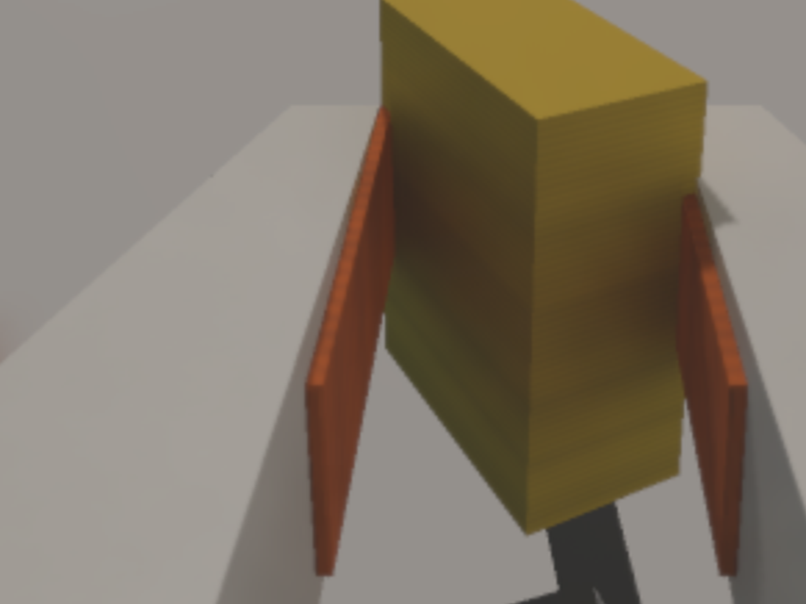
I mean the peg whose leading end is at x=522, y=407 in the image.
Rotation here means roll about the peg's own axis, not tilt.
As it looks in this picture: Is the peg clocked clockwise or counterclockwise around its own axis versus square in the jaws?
counterclockwise

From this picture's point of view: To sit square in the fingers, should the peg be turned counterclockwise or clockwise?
clockwise

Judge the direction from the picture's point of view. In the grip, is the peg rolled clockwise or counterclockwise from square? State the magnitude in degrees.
29 degrees counterclockwise
